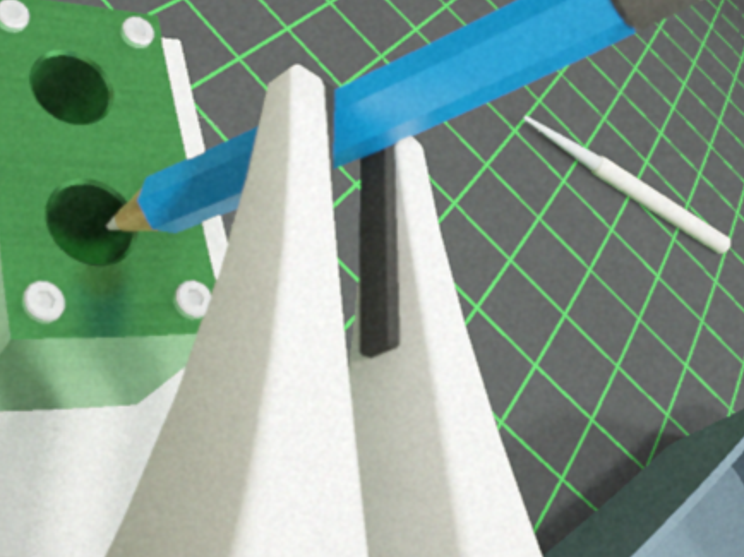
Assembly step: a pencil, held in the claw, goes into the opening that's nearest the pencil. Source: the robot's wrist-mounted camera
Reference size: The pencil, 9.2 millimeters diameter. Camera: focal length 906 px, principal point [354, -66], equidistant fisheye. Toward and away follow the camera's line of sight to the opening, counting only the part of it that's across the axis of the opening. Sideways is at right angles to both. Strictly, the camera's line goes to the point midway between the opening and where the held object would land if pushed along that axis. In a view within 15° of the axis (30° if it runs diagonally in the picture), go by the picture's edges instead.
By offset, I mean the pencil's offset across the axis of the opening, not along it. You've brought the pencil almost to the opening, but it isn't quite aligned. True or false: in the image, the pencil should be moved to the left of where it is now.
True

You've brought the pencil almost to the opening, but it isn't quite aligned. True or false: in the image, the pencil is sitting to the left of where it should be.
False

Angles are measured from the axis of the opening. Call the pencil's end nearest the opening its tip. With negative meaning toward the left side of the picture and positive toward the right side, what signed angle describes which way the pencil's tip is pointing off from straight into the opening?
-20°

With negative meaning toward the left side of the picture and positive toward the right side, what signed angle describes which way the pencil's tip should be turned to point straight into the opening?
+20°

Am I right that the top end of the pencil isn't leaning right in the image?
No
